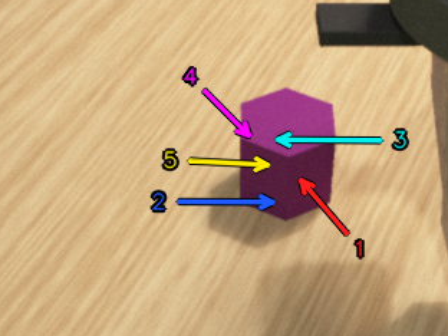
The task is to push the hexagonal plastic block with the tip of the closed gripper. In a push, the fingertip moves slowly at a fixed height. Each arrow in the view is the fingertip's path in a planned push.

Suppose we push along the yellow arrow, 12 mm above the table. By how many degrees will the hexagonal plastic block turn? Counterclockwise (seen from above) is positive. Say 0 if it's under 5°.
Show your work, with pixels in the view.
The push goes from [190, 160] to [267, 164].
In the view, it goes mostly right.
The center of mass is at [286, 153]. Projected to the push's height, it's at [285, 165].
The push's line passes through the center of mass.
Pushing right, through the center of mass, slides it with almost no turn.
Answer: 0
